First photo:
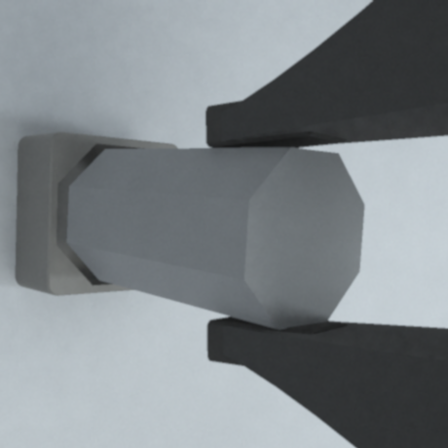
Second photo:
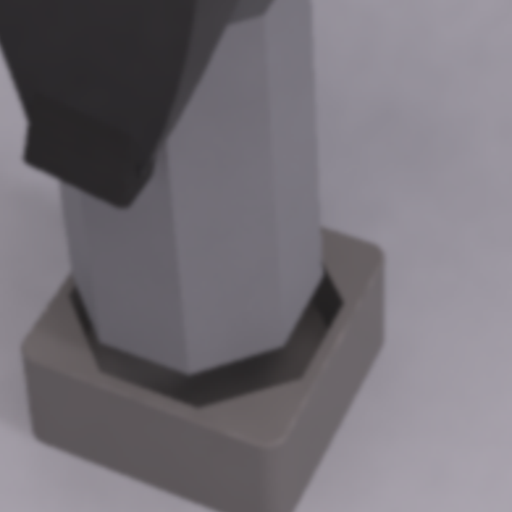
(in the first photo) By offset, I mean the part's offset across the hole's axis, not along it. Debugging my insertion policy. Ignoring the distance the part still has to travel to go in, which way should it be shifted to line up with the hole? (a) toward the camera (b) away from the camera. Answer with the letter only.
b
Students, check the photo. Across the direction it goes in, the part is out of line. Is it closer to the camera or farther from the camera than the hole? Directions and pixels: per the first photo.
Closer
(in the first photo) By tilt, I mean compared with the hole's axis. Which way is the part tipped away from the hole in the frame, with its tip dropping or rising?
rising
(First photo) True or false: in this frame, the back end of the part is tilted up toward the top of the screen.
False
